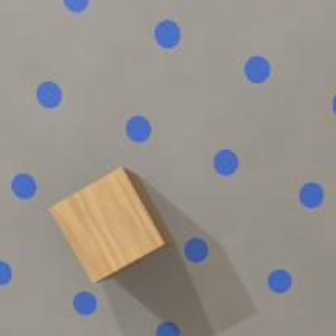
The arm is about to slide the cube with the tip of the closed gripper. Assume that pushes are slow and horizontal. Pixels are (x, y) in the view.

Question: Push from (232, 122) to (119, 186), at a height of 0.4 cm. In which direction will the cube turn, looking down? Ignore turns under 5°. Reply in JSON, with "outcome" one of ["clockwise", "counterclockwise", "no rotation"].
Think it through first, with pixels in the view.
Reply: In the view, it goes mostly left.
The center of mass is at (116, 226). Projected to the push's height, it's at (123, 227).
The push's line passes above the center of mass.
Pushing left, above the center of mass, turns it counterclockwise.
Answer: {"outcome": "counterclockwise"}
